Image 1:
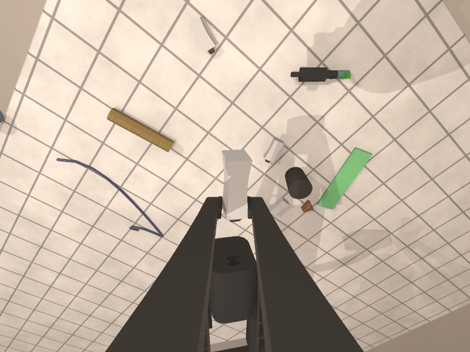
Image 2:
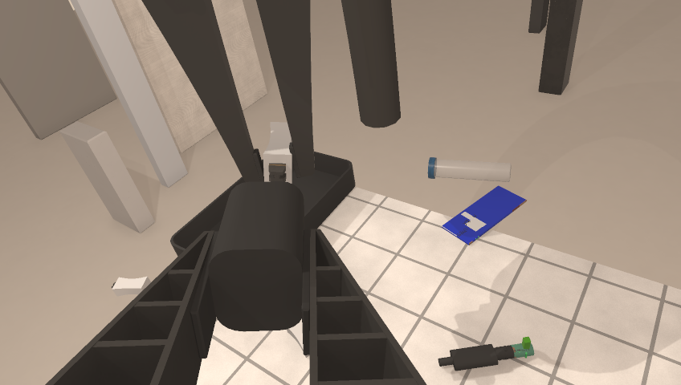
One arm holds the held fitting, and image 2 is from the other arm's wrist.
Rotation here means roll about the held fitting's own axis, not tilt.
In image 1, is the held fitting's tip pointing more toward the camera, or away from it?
Away
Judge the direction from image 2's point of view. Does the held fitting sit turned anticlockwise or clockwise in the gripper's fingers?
Clockwise
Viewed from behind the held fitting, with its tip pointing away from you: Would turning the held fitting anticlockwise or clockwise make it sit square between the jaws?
Clockwise
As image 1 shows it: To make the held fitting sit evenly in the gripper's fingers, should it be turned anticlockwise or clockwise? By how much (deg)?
12° clockwise
